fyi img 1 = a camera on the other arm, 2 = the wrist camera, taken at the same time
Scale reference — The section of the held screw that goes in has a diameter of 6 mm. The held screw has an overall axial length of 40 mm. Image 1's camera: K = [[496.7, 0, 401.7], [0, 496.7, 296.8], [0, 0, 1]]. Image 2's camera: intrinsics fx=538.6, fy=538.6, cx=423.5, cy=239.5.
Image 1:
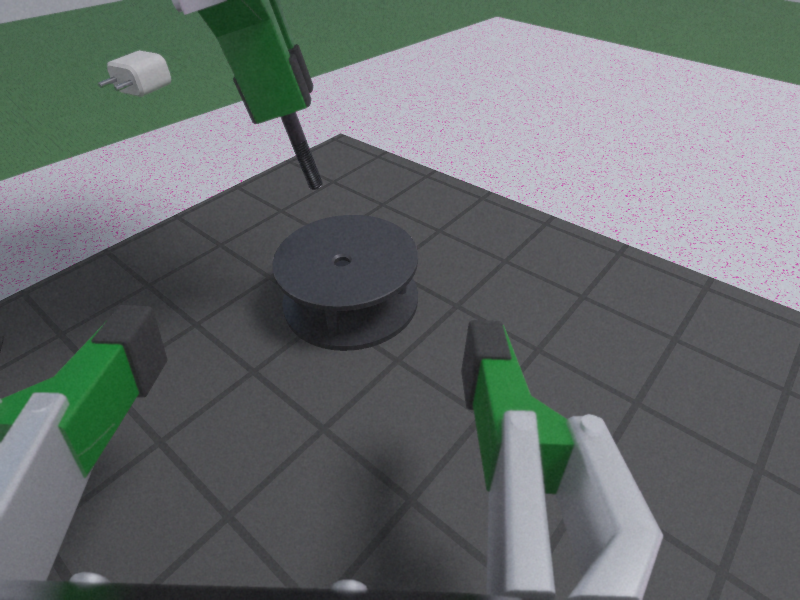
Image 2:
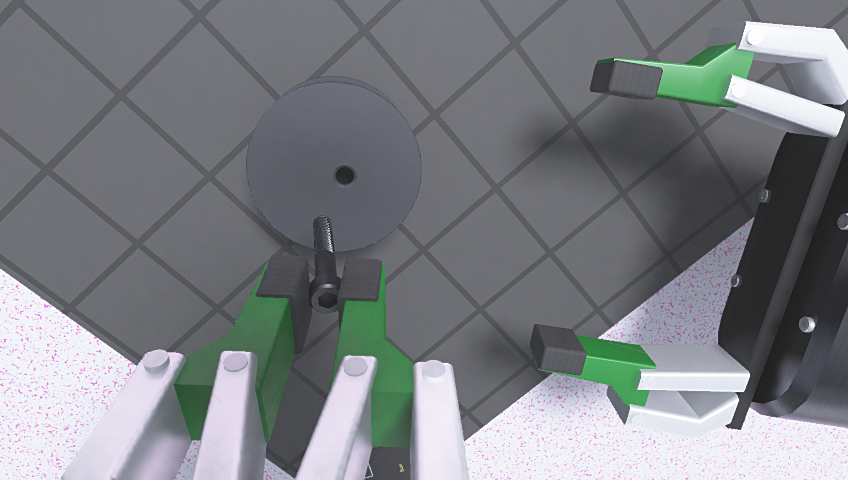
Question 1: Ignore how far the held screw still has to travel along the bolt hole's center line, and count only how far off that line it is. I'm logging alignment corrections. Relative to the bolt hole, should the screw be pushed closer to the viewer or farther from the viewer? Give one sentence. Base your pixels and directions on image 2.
It should be pushed closer to the viewer.
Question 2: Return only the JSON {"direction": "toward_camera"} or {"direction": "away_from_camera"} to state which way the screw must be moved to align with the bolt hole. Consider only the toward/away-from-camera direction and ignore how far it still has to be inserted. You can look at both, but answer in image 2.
{"direction": "toward_camera"}
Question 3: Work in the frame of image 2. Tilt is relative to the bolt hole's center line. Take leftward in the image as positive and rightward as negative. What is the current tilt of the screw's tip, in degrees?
4°
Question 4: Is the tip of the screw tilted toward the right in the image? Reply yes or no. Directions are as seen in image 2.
no
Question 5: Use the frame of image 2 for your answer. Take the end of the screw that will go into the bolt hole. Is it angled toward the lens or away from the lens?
Toward the lens
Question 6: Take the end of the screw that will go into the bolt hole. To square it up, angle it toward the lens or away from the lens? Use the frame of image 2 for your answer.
Away from the lens
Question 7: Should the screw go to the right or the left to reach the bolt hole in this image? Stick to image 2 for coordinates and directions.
The right
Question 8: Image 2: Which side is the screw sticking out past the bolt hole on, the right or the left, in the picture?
left
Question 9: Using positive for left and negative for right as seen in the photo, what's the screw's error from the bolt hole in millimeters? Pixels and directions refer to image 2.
+6.6 mm
